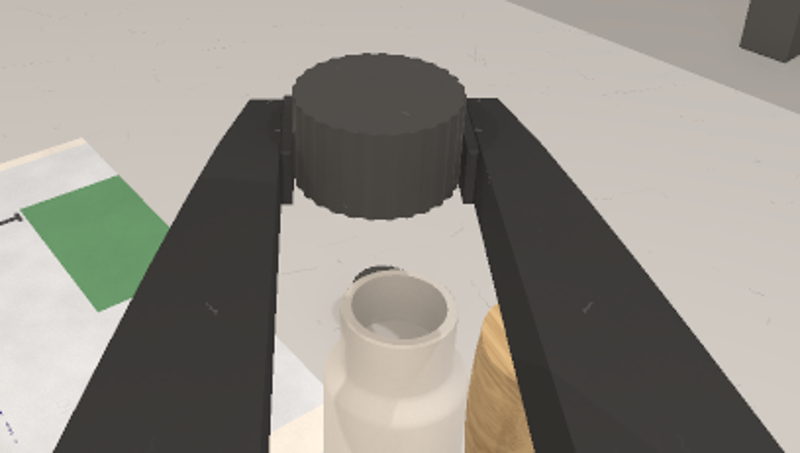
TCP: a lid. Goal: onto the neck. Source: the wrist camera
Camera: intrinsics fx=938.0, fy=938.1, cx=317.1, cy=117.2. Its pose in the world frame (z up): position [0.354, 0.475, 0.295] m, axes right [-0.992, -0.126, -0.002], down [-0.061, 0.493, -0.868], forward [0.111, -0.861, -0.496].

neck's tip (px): (399, 305)
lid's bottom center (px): (376, 171)
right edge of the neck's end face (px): (455, 309)
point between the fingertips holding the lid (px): (372, 119)
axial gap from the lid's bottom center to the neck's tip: 28.4 mm
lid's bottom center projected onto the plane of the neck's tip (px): (371, 293)
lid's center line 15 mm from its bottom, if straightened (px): (378, 98)
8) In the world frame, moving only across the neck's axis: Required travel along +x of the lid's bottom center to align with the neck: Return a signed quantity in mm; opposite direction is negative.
-5.5
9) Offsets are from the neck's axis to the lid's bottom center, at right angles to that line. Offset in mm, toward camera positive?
-3.0 mm
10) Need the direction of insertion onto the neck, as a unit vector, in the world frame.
[0.00, 0.00, -1.00]
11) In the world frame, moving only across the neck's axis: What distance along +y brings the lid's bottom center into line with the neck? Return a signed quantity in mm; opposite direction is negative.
2.9
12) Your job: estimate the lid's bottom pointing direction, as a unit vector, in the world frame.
[0.00, 0.00, -1.00]
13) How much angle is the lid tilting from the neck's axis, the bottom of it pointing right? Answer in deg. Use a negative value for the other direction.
0.0
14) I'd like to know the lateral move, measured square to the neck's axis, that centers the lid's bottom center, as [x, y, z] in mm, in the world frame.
[-5.5, 2.9, 0.0]
